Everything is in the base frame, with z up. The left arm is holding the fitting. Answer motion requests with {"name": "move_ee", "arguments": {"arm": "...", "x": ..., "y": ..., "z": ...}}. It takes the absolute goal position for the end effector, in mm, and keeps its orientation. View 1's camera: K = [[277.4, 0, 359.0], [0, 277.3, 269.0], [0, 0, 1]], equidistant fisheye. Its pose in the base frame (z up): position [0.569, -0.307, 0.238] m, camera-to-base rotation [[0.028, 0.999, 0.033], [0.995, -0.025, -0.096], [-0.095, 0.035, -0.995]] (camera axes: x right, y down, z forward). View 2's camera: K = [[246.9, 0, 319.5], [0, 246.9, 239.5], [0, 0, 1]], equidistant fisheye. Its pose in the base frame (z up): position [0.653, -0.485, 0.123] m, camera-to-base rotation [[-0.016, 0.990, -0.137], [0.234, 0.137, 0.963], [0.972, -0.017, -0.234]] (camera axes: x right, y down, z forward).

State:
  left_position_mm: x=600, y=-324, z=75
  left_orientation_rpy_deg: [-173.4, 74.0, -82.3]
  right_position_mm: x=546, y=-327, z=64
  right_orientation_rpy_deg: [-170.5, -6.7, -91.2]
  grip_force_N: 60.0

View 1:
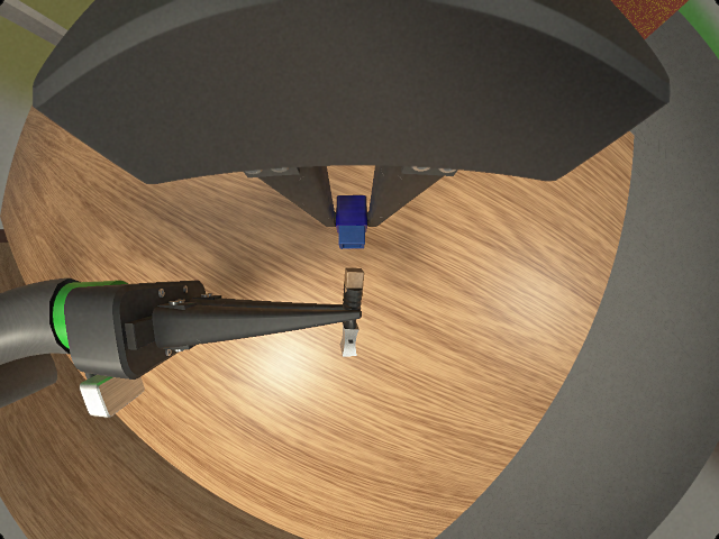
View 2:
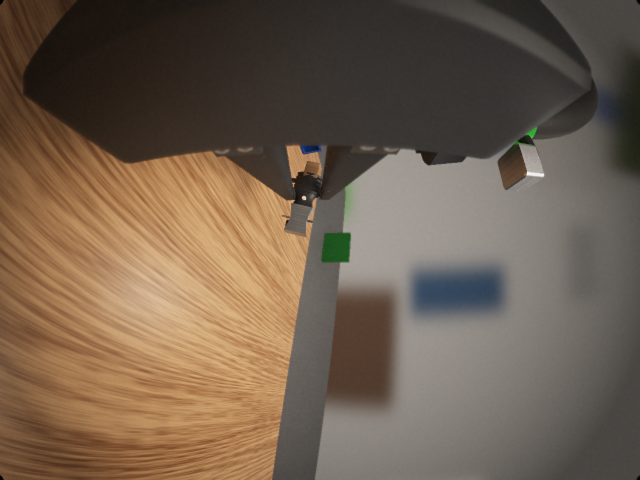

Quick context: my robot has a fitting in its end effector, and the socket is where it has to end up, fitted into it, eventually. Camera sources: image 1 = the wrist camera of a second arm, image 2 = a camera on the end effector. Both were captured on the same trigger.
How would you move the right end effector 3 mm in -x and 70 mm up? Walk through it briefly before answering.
Now at x=546, y=-327, z=64
Move by x=-3, y=0, z=70
x: 546 - 3 = 543
y: -327 + 0 = -327
z: 64 + 70 = 134
Answer: {"name": "move_ee", "arguments": {"arm": "right", "x": 543, "y": -327, "z": 134}}
